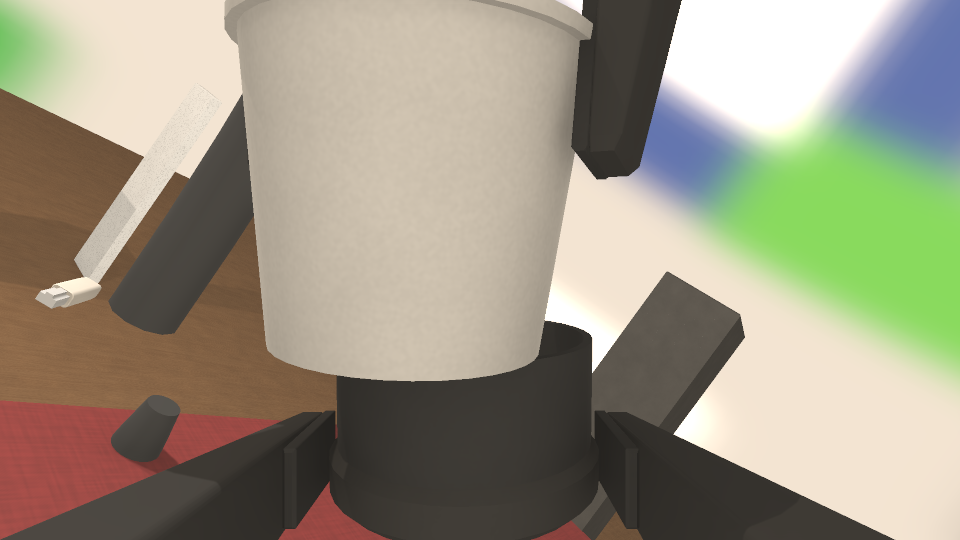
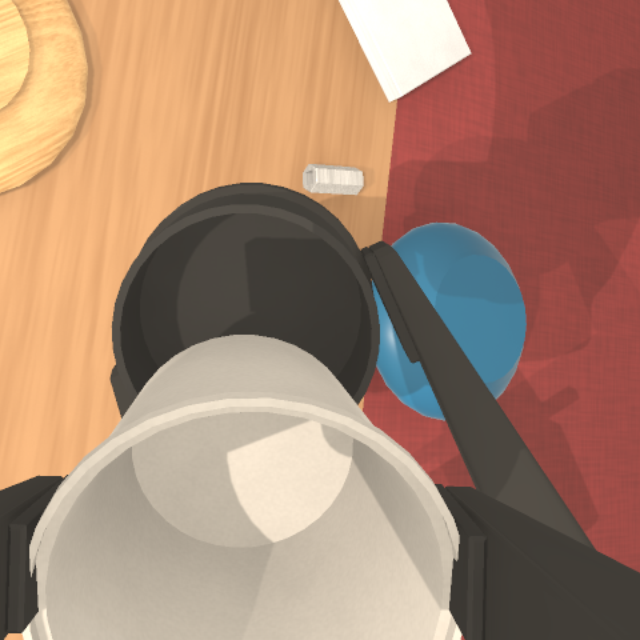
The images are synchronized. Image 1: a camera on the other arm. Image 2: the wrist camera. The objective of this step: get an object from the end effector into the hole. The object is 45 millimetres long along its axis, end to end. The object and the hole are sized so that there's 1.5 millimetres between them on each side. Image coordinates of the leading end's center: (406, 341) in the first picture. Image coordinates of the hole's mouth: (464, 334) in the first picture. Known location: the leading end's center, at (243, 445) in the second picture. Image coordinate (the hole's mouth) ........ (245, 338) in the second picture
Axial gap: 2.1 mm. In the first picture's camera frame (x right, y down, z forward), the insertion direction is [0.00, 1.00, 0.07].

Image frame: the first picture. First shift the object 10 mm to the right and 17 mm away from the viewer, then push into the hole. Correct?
No. Swing the object's tail end 3 deg to the left, pivoting on its leading end. Then make that move, and push it straight in.
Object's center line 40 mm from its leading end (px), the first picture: (419, 83)
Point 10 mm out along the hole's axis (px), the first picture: (464, 281)
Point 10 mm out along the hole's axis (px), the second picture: (242, 355)
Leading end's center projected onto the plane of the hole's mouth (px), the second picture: (243, 440)
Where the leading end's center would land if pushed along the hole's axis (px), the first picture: (407, 354)
